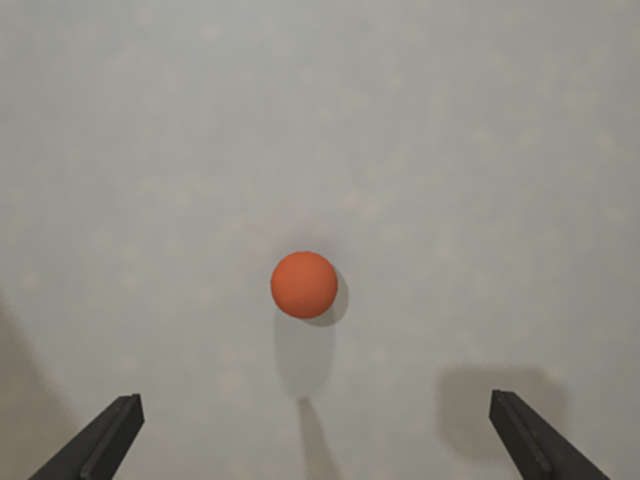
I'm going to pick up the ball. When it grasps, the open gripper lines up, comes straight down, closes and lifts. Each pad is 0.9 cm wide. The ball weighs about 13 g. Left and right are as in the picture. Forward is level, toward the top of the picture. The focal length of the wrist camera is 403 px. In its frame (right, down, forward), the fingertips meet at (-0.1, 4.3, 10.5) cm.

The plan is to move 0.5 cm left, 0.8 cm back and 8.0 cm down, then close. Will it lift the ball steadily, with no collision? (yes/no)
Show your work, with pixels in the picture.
Open fingertips: (207, 298) and (404, 296)
Their height above the table: 4.2 cm
Way in: clear.
Between the pads: nothing. They close 0.7 cm short of it.
Answer: no
